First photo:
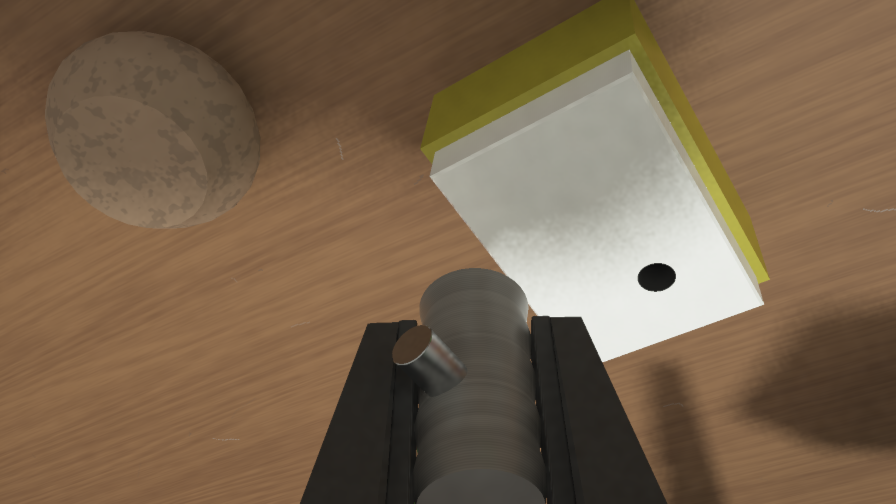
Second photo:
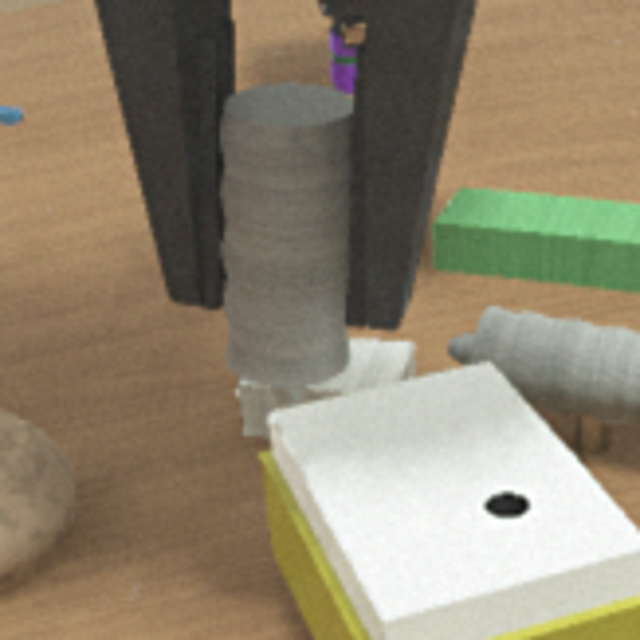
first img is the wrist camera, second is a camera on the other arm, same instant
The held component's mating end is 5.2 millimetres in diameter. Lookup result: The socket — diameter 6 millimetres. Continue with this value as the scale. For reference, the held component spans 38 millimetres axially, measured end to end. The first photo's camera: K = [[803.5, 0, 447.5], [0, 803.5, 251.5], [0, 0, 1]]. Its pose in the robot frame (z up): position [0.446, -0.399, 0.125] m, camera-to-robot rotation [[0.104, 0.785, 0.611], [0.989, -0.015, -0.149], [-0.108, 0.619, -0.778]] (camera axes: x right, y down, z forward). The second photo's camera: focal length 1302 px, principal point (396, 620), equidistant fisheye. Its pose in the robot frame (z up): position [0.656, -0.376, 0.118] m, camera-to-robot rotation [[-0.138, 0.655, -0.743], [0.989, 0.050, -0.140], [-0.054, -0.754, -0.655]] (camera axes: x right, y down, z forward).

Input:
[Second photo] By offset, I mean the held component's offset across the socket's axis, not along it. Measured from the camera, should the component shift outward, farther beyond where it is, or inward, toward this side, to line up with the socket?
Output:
Inward

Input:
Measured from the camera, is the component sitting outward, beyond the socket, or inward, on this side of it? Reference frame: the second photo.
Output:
Outward

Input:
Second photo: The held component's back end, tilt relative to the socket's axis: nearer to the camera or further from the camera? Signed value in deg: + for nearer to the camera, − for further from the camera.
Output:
1

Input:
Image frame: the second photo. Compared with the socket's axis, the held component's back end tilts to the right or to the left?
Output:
Right

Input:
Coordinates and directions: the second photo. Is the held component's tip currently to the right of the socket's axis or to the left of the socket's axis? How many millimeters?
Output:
25.9 mm left
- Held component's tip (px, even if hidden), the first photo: (472, 282)
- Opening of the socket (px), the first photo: (656, 277)
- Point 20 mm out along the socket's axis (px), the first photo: (670, 370)
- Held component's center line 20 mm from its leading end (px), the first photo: (476, 383)
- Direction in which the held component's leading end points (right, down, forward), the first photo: [0.00, -0.62, 0.78]
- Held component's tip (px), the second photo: (287, 396)
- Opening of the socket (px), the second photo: (507, 505)
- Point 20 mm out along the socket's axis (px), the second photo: (506, 361)
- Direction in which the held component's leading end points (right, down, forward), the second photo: [-0.05, 0.74, 0.67]
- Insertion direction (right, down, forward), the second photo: [0.05, 0.75, 0.66]
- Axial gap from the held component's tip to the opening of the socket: 9.8 mm
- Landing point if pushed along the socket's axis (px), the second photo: (295, 461)
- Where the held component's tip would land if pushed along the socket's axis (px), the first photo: (478, 241)
